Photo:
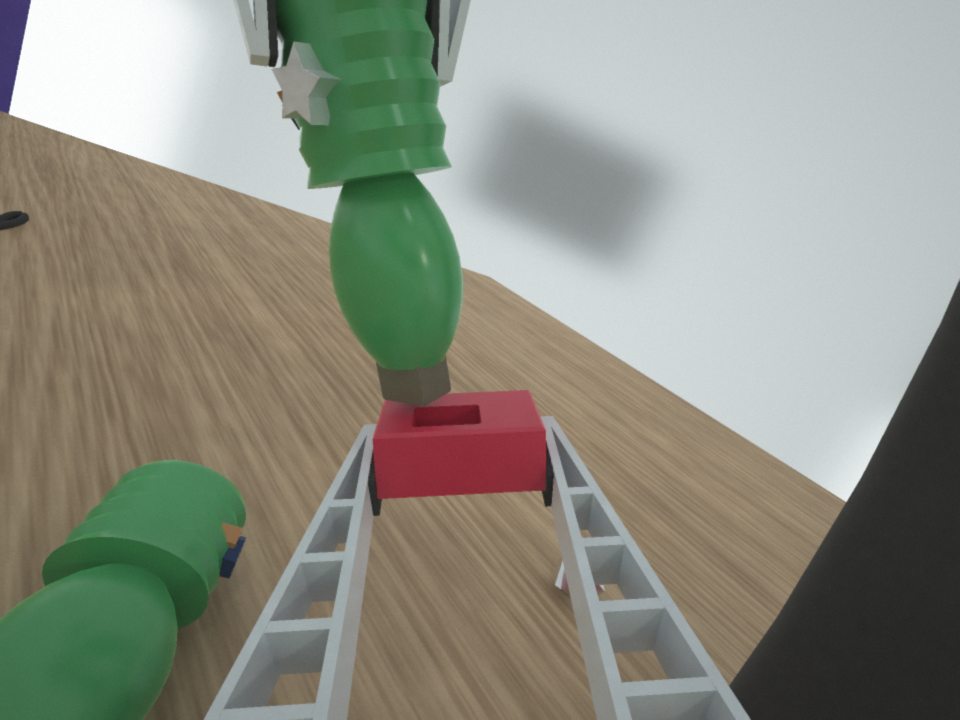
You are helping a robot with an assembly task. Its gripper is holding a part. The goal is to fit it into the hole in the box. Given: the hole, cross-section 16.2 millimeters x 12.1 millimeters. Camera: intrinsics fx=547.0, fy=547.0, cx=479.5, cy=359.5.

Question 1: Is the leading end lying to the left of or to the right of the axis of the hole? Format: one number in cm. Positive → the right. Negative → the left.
-0.68
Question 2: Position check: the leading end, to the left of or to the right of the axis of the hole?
Left
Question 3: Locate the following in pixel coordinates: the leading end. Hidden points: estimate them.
(417, 395)
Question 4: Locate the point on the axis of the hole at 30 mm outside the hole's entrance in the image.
(440, 291)
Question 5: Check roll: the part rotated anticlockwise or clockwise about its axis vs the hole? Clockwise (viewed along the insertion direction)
Clockwise
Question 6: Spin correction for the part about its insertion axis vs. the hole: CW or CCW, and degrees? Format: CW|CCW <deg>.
CCW 39
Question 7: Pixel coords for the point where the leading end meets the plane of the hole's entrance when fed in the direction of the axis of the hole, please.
(418, 406)
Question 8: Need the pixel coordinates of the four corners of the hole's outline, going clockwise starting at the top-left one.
(414, 407), (478, 404), (481, 423), (411, 427)
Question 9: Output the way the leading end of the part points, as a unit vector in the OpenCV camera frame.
[0.13, 0.95, 0.29]
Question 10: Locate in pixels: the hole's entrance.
(446, 415)
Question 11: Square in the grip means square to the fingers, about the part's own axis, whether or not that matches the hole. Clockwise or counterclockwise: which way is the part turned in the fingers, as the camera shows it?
counterclockwise
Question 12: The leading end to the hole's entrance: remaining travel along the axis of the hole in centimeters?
0.29 cm
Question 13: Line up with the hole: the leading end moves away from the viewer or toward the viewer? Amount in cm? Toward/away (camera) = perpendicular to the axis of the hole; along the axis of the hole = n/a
Toward, 0.67 cm
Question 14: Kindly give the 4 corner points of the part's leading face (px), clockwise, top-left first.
(384, 399), (410, 386), (450, 391), (424, 406)
